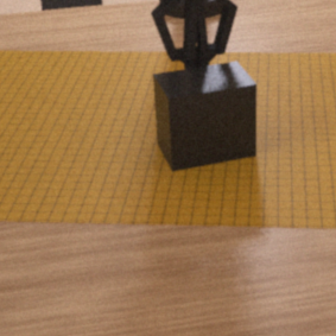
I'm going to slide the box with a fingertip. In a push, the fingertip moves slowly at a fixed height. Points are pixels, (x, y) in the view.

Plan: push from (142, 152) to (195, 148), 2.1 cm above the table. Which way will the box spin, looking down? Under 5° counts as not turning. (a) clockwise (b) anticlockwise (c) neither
b
